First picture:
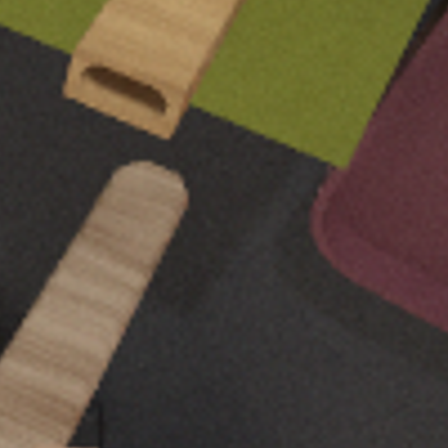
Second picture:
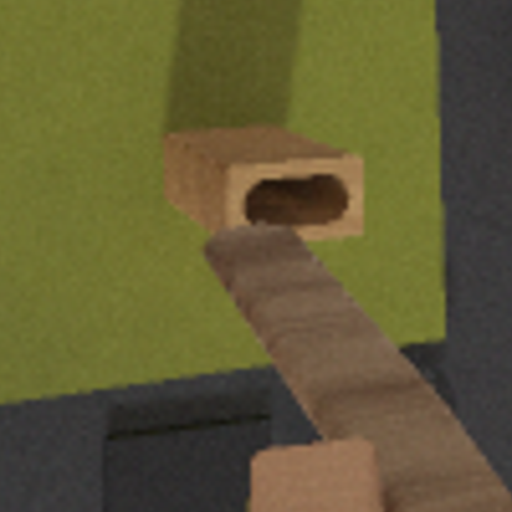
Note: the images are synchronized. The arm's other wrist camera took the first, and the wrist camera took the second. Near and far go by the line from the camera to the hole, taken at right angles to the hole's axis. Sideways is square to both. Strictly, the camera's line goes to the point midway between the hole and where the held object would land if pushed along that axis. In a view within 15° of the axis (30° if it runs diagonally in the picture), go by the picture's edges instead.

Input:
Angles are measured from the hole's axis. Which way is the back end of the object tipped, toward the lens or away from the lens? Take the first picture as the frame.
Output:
Toward the lens
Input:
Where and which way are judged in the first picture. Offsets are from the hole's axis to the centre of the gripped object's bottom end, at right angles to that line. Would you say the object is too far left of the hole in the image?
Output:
No
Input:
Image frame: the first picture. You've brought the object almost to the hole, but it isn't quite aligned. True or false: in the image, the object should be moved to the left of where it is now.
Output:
True
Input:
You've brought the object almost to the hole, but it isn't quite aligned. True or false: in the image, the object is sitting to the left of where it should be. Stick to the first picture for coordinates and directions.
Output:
False
